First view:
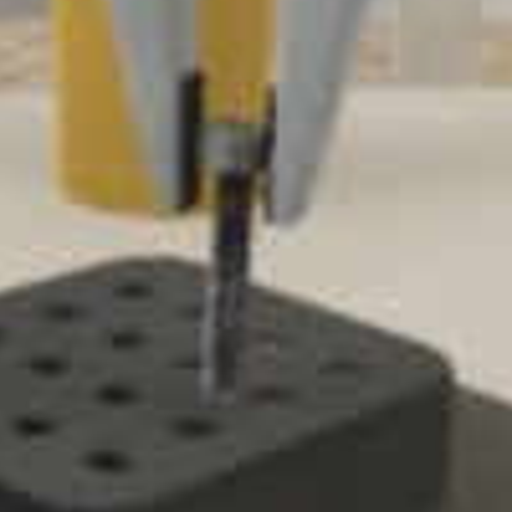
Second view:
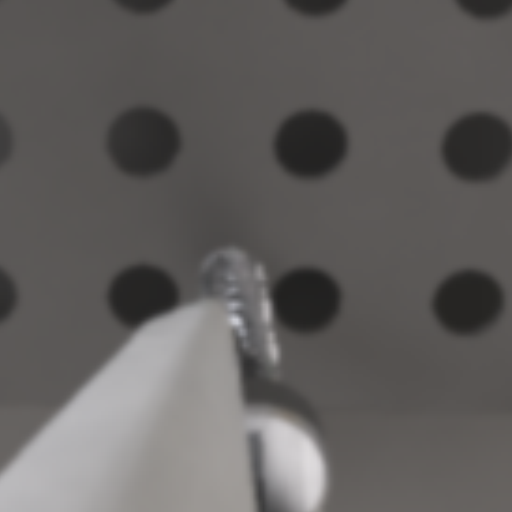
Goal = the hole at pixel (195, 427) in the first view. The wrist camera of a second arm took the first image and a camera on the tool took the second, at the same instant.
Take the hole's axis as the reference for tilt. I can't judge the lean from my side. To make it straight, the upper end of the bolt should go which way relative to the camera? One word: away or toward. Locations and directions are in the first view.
toward

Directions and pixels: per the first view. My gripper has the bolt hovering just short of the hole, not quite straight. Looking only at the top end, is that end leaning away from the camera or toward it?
Away from the camera.

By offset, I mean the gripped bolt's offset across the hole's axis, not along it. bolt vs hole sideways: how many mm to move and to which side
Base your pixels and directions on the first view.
4 mm, left

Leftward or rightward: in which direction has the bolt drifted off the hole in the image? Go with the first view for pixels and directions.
Rightward

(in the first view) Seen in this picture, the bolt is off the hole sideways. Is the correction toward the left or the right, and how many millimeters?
Toward the left, 4 mm

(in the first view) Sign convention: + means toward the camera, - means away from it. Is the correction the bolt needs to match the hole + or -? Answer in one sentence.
The correction is +.

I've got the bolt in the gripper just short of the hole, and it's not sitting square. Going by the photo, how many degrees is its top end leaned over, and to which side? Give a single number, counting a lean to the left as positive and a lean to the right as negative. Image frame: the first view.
-2°

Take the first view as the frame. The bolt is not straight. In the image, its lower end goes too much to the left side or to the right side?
left
